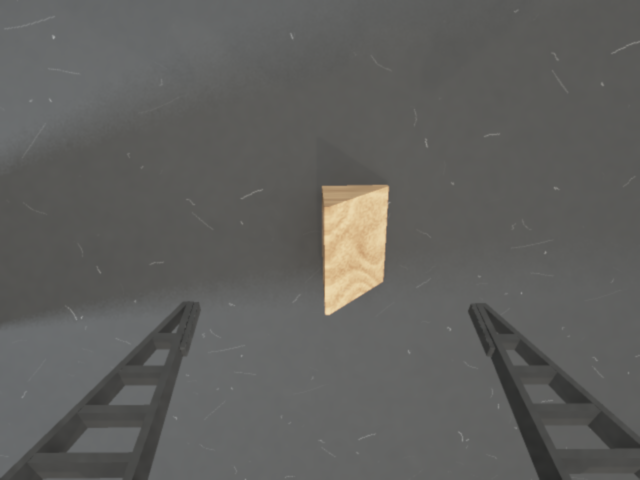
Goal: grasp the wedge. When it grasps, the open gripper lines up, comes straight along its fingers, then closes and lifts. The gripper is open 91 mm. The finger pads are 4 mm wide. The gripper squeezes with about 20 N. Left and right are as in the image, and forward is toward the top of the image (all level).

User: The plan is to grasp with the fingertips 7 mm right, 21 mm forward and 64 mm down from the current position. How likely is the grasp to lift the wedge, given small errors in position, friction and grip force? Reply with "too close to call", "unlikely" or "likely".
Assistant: unlikely
